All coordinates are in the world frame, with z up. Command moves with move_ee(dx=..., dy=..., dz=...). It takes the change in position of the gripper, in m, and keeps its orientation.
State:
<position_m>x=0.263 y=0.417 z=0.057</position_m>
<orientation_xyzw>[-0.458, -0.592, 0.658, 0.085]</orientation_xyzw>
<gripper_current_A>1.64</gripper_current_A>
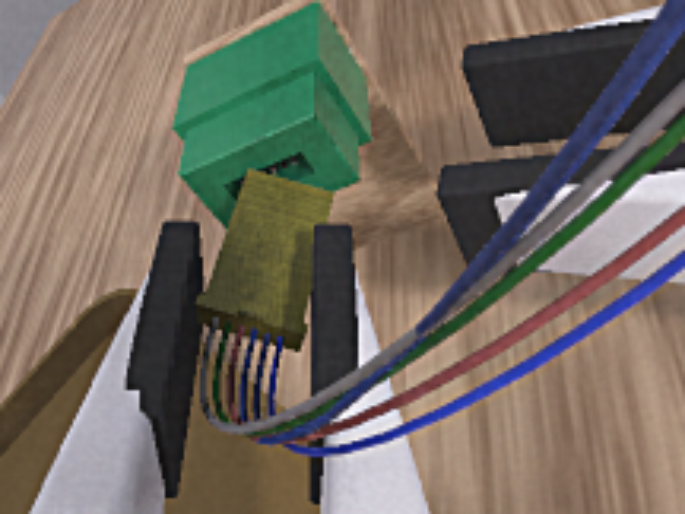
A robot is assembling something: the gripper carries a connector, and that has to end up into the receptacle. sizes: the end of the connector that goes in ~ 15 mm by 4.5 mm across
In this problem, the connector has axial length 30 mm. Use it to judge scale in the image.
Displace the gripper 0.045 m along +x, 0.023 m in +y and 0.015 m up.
move_ee(dx=0.045, dy=0.023, dz=0.015)
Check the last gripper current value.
1.64 A
